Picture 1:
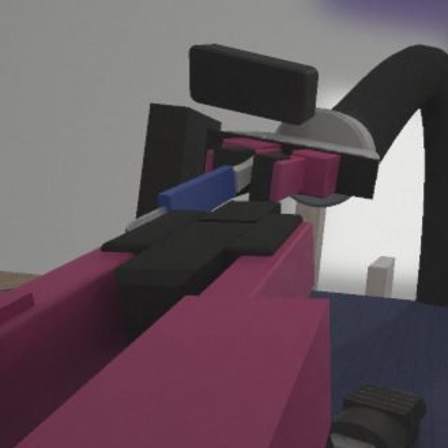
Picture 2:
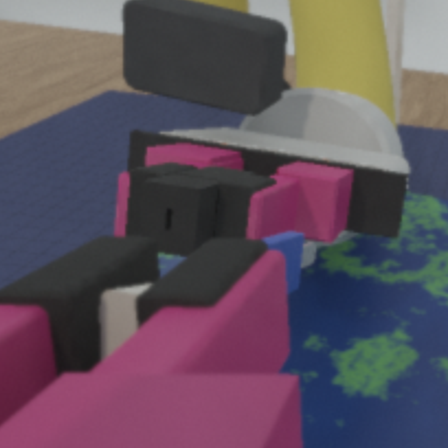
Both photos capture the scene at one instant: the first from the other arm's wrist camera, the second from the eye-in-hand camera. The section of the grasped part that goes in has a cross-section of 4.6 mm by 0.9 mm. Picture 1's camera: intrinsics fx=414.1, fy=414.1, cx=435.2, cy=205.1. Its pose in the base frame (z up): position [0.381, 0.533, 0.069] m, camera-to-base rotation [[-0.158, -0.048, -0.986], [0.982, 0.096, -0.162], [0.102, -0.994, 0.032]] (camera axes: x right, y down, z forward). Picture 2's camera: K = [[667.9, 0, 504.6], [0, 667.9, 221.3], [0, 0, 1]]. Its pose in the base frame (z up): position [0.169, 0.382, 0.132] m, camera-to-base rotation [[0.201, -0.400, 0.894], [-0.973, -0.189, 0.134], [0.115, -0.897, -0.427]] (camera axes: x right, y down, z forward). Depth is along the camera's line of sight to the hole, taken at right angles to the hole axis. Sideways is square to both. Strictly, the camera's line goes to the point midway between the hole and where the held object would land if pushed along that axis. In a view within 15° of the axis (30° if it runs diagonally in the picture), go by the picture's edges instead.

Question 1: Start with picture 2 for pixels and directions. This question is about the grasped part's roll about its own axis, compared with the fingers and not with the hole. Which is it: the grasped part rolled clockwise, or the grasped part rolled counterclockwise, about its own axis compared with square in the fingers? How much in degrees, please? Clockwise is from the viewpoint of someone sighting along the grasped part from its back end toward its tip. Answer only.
6 degrees clockwise
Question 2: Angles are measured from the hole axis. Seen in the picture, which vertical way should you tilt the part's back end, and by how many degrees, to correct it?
Down, 7°
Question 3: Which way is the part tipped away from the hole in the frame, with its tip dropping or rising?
dropping
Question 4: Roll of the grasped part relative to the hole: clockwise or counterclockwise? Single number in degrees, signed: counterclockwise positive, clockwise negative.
2
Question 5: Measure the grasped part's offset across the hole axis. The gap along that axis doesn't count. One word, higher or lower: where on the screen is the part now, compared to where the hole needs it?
lower
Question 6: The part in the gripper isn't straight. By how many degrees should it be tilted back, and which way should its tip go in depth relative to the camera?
2°, tip away from the camera
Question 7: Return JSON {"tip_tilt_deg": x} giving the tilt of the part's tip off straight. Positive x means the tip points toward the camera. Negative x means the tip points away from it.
{"tip_tilt_deg": 2}
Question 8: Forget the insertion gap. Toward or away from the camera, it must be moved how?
Away from the camera
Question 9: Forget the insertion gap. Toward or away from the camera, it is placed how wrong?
Too much toward the camera
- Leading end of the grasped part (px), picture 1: (126,233)
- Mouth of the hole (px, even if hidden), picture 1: (257,231)
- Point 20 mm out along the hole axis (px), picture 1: (282,209)
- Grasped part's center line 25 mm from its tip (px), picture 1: (188,202)
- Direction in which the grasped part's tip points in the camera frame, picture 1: [-0.05, 0.32, -0.95]
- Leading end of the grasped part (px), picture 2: (314,251)
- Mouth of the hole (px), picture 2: (168,219)
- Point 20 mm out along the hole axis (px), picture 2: (123,236)
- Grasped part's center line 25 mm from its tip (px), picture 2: (274,267)
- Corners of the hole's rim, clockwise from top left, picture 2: (166,208), (172,209), (170,230), (164,230)
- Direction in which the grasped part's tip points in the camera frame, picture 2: [0.01, -0.08, 1.00]
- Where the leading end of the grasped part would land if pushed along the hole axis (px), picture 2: (315,250)
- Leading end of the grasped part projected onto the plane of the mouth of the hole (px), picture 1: (124,234)
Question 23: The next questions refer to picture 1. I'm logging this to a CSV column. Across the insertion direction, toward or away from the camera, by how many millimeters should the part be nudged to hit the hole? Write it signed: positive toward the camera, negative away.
28
